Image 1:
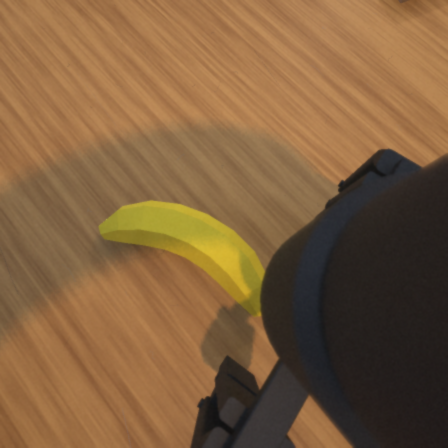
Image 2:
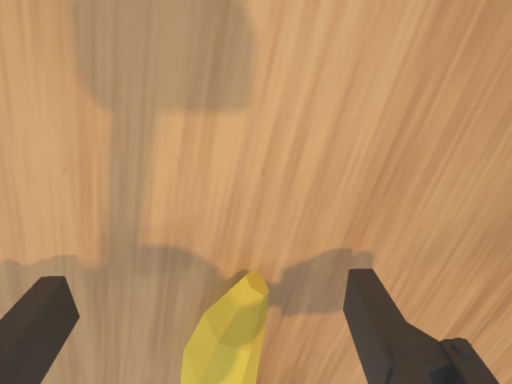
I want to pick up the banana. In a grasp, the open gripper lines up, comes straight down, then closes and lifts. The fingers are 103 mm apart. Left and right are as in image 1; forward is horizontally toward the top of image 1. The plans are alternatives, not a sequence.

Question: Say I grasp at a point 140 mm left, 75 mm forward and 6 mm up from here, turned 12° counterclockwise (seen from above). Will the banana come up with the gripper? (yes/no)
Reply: no

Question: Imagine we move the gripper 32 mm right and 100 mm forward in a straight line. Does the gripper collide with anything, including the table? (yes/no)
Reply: yes

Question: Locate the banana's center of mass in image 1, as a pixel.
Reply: (192, 243)

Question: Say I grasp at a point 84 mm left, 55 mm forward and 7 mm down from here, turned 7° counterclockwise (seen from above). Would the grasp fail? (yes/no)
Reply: no

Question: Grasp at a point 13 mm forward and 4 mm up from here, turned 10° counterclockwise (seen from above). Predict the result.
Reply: It slips out as the fingers close.

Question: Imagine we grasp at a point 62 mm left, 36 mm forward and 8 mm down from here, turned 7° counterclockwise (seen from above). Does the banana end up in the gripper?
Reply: Yes
